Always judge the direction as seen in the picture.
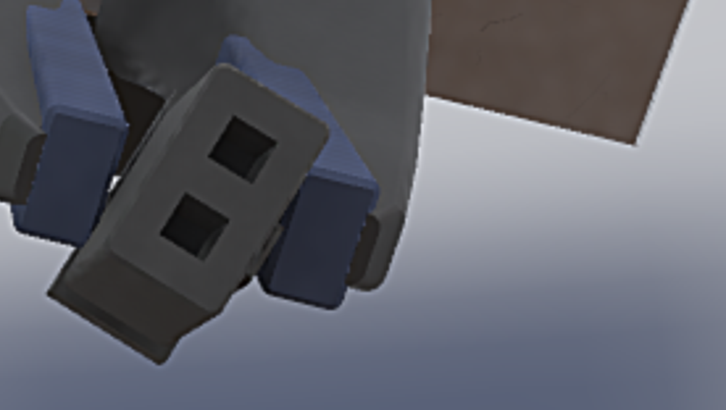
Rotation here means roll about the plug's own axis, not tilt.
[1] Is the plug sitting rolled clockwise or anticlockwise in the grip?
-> clockwise
